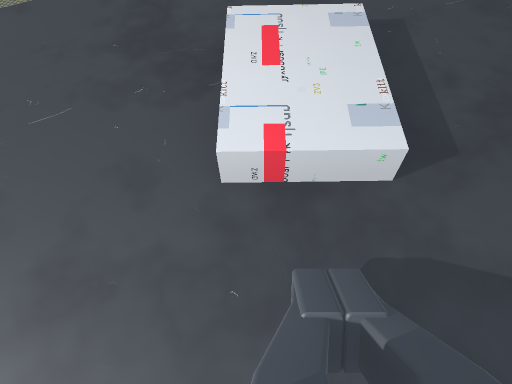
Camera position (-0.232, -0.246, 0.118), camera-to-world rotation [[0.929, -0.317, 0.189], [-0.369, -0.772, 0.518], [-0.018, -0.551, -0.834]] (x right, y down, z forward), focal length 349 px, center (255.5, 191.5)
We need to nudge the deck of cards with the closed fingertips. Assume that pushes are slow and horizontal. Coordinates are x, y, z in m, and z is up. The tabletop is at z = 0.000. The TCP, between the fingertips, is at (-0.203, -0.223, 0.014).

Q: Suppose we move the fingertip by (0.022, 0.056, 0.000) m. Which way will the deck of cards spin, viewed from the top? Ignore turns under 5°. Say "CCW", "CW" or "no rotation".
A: no rotation

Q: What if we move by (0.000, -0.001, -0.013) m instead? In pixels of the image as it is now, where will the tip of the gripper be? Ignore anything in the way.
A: (320, 306)

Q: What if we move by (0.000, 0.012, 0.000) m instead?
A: (307, 258)
